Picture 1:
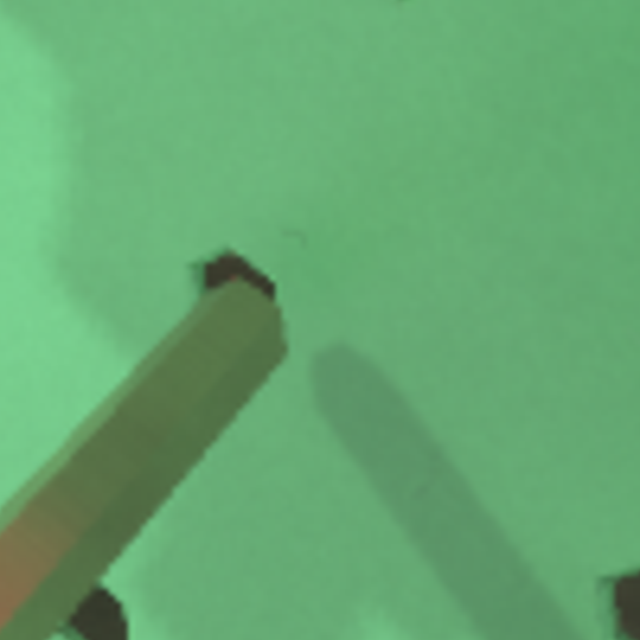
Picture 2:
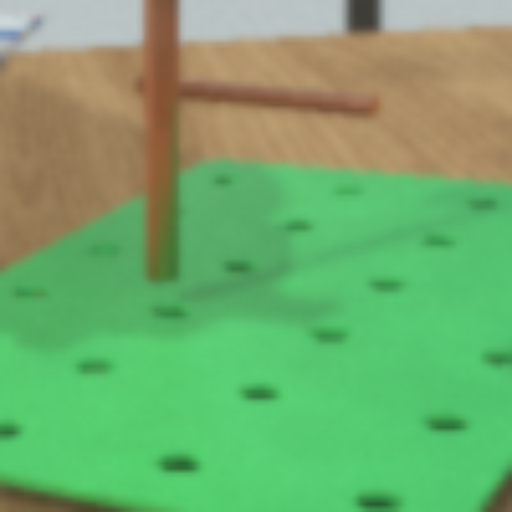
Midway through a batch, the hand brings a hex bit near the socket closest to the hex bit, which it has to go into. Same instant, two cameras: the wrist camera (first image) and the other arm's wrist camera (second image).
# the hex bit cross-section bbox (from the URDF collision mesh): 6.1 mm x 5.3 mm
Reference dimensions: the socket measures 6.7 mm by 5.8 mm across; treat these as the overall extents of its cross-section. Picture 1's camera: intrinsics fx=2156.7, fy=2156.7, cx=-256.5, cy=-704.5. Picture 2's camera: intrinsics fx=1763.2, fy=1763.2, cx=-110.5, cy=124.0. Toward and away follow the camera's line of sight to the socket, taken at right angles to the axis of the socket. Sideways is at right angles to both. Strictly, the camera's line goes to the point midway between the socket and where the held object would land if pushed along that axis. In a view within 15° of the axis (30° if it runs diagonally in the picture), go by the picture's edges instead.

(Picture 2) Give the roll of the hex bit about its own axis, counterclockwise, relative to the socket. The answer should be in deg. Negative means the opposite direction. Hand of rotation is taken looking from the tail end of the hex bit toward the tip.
0
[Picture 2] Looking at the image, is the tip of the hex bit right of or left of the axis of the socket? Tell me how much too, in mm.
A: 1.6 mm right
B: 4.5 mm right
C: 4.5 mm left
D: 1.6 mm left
D
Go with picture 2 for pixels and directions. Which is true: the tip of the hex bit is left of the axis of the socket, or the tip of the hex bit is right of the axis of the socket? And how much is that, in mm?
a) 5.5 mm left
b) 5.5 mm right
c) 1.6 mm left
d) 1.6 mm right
c
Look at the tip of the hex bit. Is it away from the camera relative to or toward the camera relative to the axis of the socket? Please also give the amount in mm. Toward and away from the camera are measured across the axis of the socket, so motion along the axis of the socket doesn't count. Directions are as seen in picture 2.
Away, 3.3 mm
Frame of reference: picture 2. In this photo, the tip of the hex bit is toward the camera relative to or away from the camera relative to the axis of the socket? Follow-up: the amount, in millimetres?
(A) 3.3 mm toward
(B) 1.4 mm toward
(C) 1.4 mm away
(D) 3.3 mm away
D
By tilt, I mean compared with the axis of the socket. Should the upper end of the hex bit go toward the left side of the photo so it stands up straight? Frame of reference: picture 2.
Yes
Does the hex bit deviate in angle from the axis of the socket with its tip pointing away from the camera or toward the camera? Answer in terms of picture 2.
Toward
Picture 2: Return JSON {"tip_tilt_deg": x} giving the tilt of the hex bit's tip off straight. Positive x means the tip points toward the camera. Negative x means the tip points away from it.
{"tip_tilt_deg": 2}
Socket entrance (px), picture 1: (233, 303)
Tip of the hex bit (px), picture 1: (247, 321)
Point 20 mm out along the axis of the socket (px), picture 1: (90, 435)
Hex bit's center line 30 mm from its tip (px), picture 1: (28, 567)
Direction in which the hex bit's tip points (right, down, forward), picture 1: [0.58, -0.05, 0.81]
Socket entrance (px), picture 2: (172, 311)
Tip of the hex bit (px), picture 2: (162, 279)
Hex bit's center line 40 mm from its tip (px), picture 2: (162, 55)
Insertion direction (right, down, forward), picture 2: [0.06, 0.98, 0.21]
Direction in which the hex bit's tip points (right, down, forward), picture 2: [0.03, 0.98, 0.18]
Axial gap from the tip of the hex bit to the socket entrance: 4.9 mm
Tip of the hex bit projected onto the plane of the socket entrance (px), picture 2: (163, 305)
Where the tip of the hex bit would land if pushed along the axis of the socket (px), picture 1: (279, 292)
